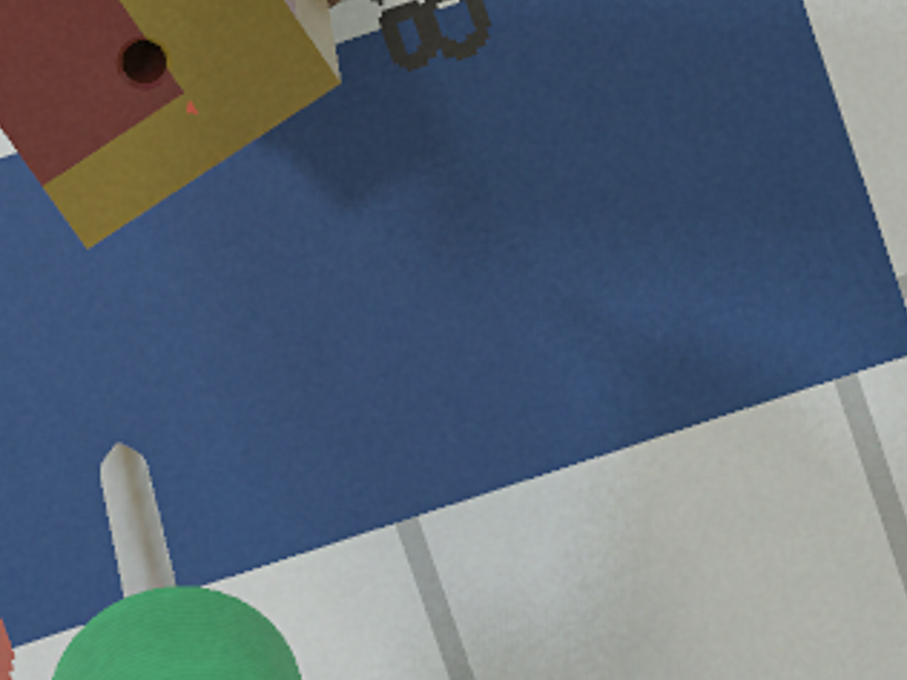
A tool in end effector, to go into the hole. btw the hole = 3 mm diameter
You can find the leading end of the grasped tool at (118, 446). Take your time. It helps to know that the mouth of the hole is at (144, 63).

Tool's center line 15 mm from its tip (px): (144, 563)
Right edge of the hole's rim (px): (166, 63)
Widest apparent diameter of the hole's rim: 45 px
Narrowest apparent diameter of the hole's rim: 43 px
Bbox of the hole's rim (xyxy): [121, 41, 166, 84]
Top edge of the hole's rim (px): (144, 41)
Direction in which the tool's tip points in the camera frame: [-0.13, -0.19, 0.97]
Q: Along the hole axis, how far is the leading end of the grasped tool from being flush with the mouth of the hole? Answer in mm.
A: Unclear from nearly end-on: probably 53 to 75 mm. A side view would help.
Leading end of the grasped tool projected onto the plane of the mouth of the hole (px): (143, 149)
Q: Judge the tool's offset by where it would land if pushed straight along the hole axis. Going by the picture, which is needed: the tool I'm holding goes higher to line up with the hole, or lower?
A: higher
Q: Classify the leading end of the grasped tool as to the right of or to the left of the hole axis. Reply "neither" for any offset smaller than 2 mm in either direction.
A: neither
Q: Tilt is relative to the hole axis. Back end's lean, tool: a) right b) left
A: a
